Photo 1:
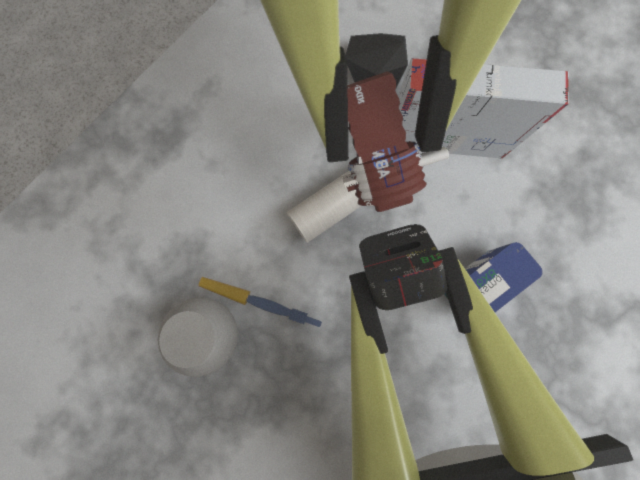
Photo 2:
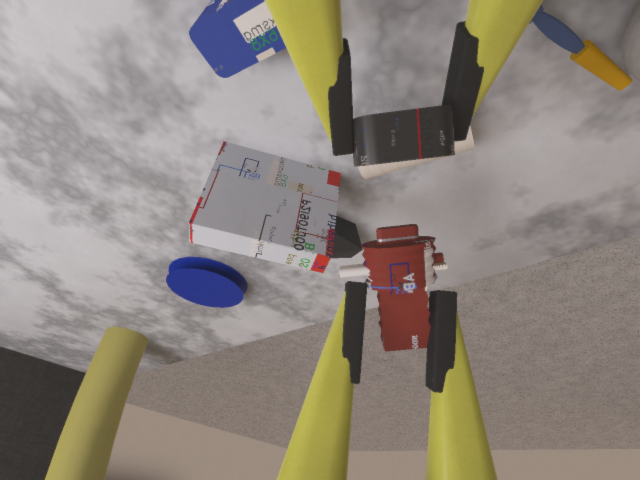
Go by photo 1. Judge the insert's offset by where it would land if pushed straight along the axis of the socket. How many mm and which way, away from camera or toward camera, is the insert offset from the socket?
3.7 mm toward the camera.

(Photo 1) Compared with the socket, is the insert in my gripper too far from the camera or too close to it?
It's too close to the camera.

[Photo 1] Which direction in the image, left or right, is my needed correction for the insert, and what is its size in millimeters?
Left, 1.0 mm

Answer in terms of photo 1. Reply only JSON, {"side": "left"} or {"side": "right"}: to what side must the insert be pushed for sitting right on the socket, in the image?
{"side": "left"}

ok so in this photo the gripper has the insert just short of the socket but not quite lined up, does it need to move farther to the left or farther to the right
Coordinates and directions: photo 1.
farther to the left
